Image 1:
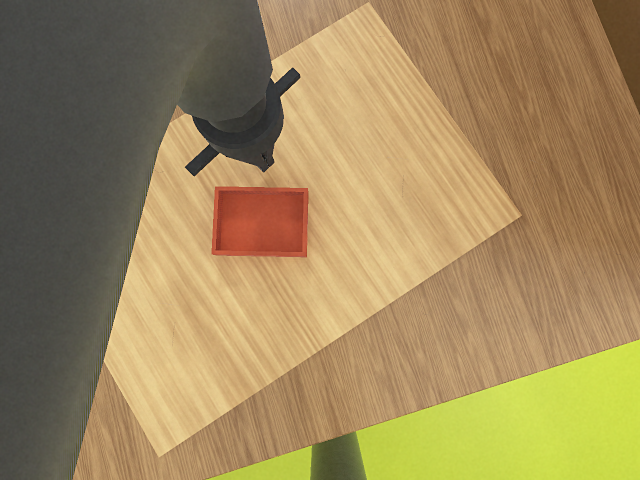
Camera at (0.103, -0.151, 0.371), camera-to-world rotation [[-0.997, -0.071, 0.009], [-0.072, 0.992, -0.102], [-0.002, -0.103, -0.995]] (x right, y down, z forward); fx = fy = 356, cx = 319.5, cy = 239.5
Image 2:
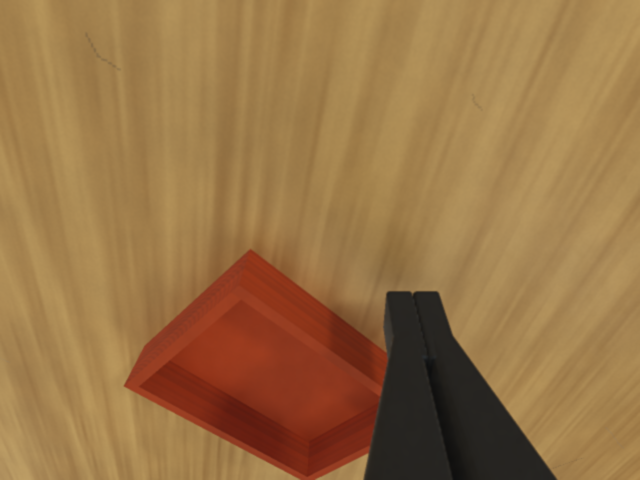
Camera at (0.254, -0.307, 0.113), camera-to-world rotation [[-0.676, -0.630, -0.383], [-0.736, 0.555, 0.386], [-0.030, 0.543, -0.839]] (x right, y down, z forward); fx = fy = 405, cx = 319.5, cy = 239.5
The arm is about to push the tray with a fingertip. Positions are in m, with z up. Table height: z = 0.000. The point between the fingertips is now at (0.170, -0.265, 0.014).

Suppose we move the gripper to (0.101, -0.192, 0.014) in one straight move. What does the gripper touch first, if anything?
The tray

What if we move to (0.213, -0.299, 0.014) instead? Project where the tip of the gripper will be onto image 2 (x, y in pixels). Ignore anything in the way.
(421, 147)

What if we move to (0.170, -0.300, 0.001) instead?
(495, 227)

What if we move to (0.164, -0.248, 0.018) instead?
(383, 351)

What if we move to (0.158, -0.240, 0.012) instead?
(374, 356)
